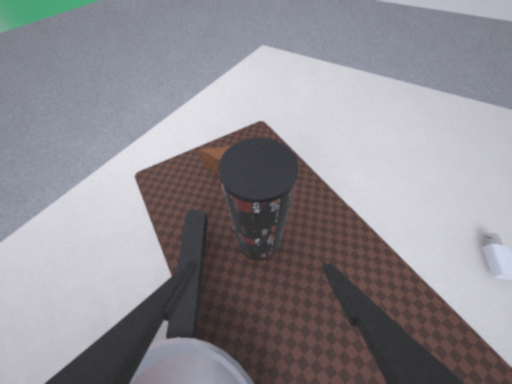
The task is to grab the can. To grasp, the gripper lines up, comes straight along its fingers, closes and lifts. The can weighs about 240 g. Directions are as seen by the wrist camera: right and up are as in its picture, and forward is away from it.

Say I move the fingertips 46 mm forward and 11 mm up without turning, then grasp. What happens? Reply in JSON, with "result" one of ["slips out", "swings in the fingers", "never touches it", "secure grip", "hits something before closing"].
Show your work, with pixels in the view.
Open fingertips: [214, 231] and [304, 232]
Their height above the table: 82 mm
Way in: clear.
The fingers overlap it by 4 mm from their tips.
They meet a corner or a slope.
That's too steep for friction to hold.
Answer: {"result": "slips out"}
